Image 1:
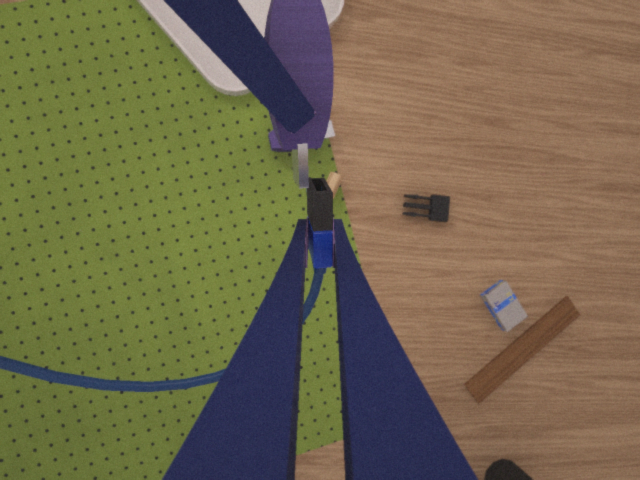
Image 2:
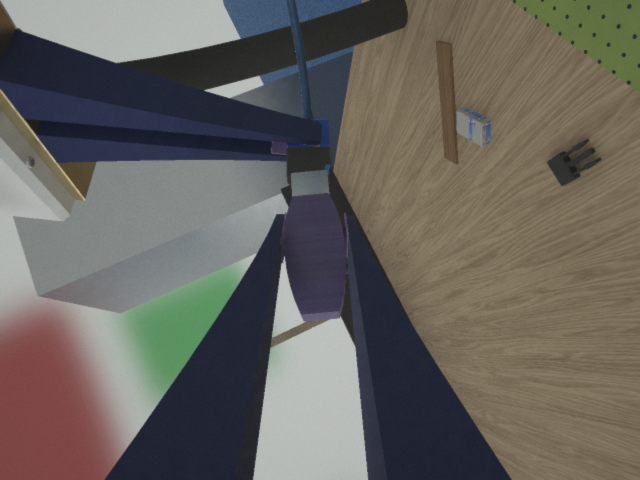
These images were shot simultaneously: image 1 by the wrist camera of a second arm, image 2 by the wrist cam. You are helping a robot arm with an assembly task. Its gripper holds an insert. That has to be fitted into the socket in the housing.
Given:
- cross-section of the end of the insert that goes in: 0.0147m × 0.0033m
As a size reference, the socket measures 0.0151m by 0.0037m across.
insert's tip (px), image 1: [300, 183]
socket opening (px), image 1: [318, 184]
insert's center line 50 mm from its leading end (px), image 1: [294, 26]
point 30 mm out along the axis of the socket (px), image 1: [317, 96]
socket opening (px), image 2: [308, 180]
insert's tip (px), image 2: [309, 173]
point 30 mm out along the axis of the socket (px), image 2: [310, 246]
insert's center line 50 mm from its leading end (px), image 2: [318, 292]
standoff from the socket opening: 1 mm
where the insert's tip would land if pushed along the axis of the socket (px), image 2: [309, 171]
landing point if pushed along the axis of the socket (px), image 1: [300, 185]

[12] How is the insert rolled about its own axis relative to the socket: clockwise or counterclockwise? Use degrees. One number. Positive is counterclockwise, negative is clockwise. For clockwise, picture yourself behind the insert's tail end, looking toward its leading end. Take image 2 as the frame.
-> 3.7

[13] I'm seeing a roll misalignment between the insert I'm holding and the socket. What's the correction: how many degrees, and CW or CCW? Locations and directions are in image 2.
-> 3.7° CW

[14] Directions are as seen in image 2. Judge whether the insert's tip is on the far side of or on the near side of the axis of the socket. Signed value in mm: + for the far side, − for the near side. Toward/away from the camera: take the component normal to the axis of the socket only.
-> -7

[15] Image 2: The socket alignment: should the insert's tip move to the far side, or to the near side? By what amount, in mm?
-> far side, 7 mm

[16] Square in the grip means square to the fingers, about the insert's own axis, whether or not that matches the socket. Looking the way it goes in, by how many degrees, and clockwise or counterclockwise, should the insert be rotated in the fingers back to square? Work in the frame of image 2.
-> It should be rotated 3.7° clockwise back to square.

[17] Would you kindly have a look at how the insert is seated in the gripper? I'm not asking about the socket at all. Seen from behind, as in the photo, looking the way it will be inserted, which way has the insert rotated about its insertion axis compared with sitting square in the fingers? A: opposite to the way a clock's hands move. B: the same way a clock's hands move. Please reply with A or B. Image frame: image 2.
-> A

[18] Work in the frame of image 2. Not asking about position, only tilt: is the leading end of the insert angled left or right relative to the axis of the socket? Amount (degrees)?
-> left, 3.0°

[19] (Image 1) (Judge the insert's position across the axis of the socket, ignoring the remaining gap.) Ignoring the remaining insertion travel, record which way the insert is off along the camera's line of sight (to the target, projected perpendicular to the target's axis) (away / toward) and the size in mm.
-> Toward, 1 mm

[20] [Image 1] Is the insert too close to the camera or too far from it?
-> Too close
